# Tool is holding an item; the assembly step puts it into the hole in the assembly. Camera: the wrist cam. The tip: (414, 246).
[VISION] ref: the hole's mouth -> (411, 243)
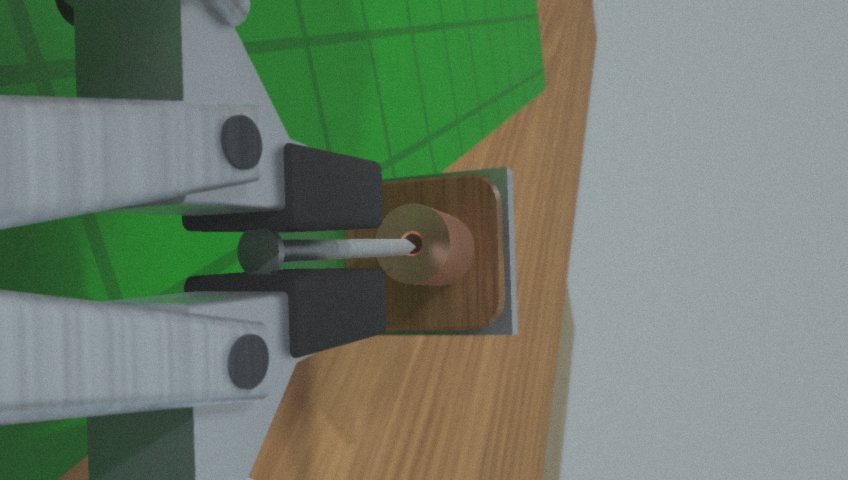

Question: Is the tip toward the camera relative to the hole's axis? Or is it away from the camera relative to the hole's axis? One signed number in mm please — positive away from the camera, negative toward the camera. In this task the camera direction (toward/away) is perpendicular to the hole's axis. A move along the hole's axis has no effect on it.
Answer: -2
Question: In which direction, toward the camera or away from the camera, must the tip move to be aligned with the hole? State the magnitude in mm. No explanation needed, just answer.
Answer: Away, 2 mm
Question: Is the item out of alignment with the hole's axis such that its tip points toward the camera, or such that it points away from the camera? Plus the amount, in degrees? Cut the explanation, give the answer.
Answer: Toward, 3°
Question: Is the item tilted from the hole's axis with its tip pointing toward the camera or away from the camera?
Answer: Toward
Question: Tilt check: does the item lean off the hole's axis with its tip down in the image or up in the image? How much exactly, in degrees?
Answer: Up, 6°
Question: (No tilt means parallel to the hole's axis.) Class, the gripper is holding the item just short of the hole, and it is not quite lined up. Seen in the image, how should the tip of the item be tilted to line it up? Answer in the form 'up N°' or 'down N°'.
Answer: down 6°
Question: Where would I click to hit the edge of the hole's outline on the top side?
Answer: (413, 233)
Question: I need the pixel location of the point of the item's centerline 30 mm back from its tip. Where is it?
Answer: (305, 250)
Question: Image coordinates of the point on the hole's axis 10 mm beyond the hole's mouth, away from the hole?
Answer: (387, 238)
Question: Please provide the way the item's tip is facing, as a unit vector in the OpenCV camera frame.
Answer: [0.42, -0.01, 0.91]
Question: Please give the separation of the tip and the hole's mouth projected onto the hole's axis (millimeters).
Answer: 4 mm
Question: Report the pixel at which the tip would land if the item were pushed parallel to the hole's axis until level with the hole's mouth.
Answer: (422, 248)
